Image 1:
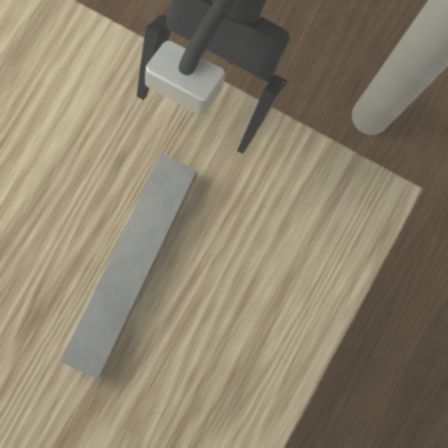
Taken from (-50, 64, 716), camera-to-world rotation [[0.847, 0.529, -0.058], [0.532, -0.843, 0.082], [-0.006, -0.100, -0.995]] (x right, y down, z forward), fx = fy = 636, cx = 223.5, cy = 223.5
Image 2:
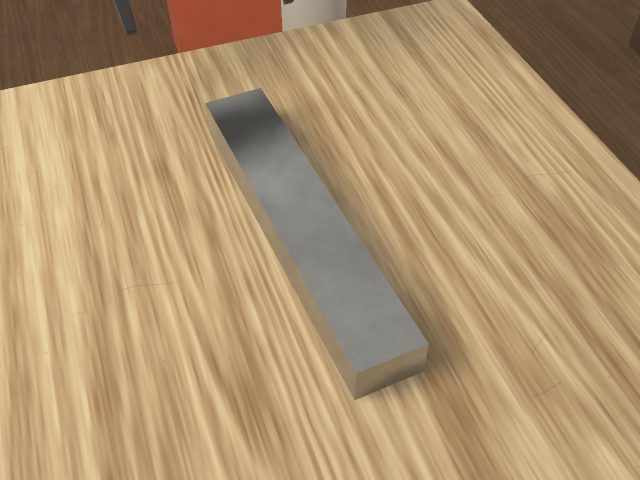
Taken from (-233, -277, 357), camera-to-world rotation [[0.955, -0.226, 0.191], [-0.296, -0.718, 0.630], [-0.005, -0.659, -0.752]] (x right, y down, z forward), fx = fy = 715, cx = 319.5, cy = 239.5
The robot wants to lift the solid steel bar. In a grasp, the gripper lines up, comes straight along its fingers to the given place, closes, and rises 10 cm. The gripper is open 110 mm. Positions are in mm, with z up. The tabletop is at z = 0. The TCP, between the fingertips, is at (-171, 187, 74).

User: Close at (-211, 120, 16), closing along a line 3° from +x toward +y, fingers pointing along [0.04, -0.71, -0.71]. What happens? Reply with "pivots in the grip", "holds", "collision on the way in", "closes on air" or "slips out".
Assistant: collision on the way in
